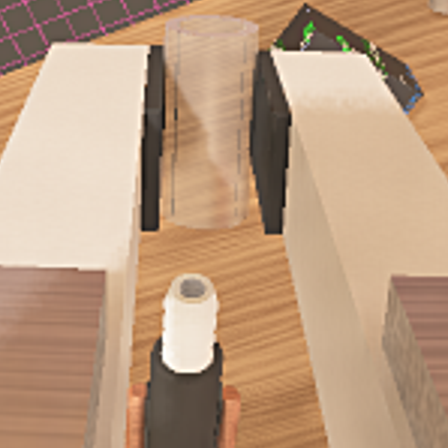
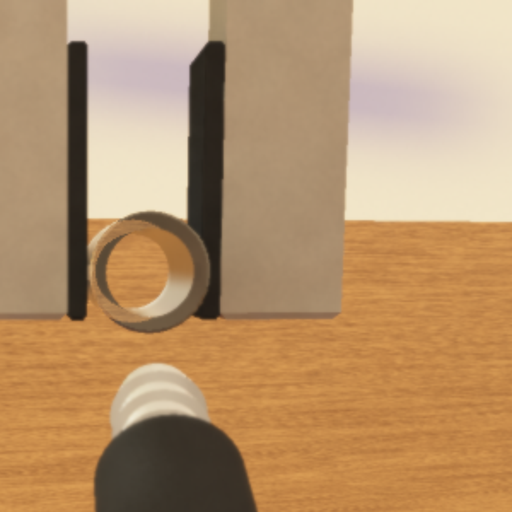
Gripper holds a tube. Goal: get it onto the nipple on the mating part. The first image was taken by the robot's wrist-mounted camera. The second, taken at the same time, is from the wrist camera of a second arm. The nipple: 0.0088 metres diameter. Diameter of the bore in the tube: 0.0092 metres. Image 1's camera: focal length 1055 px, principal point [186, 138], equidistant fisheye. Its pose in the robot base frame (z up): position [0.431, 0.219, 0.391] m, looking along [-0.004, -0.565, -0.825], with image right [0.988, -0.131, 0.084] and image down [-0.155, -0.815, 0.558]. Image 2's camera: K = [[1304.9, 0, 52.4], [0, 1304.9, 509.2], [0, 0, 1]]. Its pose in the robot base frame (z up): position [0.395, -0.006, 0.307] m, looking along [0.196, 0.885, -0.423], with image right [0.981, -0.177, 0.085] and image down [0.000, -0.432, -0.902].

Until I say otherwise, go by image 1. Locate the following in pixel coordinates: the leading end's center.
[203, 212]
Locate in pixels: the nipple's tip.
[192, 288]
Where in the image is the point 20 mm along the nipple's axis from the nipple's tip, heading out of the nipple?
[198, 194]
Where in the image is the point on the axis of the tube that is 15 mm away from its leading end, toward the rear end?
[208, 112]
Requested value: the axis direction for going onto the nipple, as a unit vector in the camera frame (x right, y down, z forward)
[-0.05, 0.79, 0.62]
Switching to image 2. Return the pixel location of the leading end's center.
[150, 272]
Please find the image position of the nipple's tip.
[155, 397]
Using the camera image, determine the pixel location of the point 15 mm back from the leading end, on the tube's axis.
[139, 271]
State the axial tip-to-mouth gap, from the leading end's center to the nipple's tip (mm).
20.9 mm
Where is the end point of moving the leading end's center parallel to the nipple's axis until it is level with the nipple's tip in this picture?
[164, 349]
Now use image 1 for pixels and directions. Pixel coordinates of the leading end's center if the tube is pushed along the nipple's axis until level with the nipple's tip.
[196, 310]
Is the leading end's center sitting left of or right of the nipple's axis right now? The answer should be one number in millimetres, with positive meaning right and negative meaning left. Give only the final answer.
0.9
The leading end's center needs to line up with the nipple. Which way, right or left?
left
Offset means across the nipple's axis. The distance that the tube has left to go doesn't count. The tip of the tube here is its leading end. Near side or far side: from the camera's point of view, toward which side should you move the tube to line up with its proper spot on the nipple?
Far side
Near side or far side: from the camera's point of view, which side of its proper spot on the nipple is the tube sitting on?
Near side
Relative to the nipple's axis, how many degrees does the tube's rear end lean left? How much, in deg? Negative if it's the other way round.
2
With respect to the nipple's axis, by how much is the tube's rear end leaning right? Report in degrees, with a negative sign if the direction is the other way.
-2
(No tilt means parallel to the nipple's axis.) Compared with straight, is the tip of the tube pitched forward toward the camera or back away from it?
The tip is pitched forward toward the camera.
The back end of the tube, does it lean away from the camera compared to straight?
Yes
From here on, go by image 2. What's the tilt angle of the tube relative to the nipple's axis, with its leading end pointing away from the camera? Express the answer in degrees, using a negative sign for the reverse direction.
-18
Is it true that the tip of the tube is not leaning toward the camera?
No
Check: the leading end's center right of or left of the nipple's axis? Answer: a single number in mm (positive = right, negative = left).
1.6
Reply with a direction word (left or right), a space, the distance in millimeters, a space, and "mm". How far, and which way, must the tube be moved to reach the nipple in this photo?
left 1.6 mm
